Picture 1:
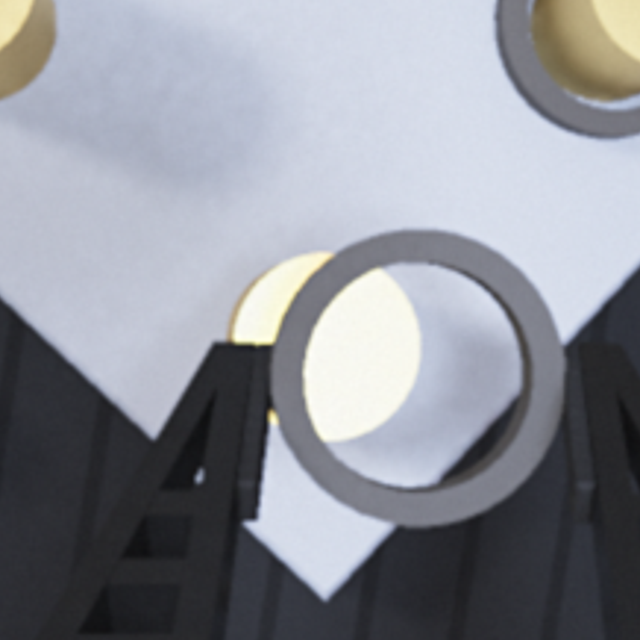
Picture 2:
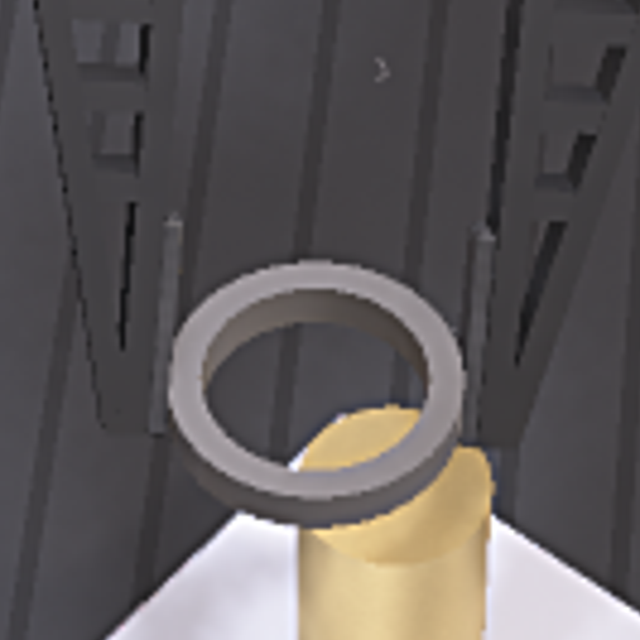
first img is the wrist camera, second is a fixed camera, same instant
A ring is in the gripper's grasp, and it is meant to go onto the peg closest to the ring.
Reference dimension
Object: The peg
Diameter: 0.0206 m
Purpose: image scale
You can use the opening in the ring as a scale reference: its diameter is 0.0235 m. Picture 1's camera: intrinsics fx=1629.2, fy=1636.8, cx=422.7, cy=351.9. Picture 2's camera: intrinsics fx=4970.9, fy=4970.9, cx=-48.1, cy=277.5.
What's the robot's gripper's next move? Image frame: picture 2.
Shift the ring 8.3 mm right and 1.9 mm towards the camera. Then slide it straight on.
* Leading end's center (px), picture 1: (412, 374)
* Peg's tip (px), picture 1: (327, 347)
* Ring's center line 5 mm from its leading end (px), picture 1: (419, 377)
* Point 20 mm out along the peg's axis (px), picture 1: (345, 353)
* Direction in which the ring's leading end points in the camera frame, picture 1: [-0.15, -0.03, 0.99]
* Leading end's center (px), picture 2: (315, 411)
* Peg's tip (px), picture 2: (393, 485)
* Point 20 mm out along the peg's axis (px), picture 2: (397, 369)
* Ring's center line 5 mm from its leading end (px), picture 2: (315, 382)
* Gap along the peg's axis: 10.1 mm
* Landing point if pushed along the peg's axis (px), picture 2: (314, 469)
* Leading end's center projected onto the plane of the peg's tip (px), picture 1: (400, 370)
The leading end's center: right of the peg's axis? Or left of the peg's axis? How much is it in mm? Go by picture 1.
8.1 mm right
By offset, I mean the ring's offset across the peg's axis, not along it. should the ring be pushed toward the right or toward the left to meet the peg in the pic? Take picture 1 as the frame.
toward the left
